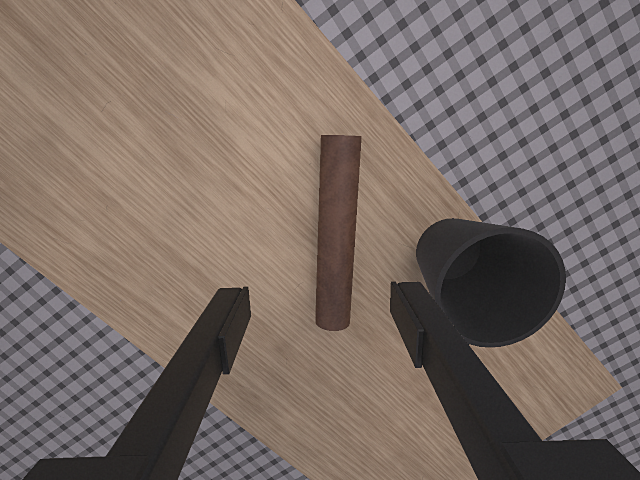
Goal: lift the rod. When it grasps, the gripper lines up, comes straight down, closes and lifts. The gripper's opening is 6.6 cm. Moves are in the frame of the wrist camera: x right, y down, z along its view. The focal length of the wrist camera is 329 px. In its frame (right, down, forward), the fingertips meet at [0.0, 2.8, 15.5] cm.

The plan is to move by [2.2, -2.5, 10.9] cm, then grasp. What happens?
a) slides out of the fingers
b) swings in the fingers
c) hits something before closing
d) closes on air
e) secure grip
e
